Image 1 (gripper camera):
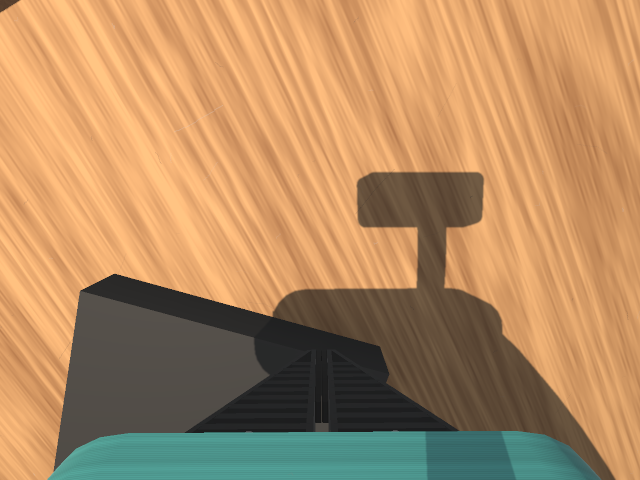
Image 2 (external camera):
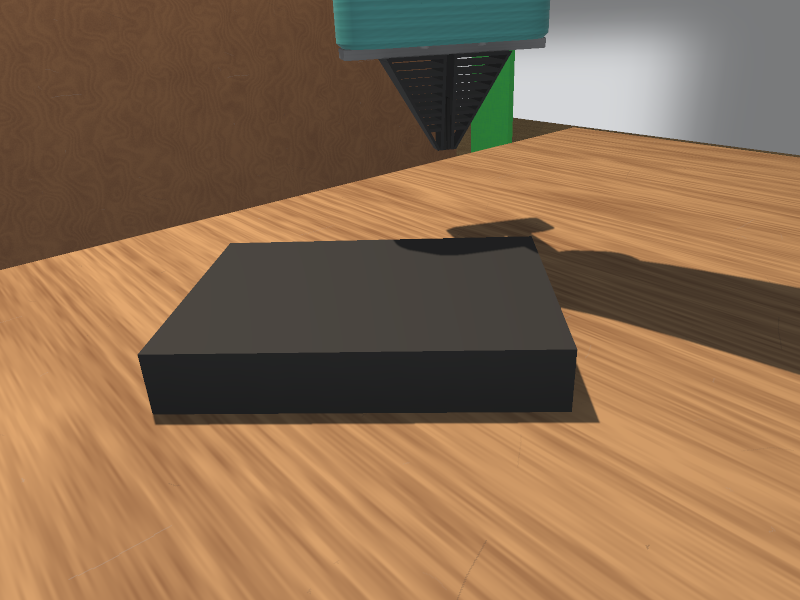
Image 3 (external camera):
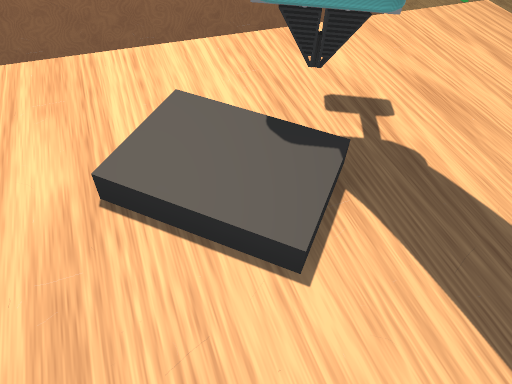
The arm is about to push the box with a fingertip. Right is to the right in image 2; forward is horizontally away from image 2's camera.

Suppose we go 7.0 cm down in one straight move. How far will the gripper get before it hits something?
All the way
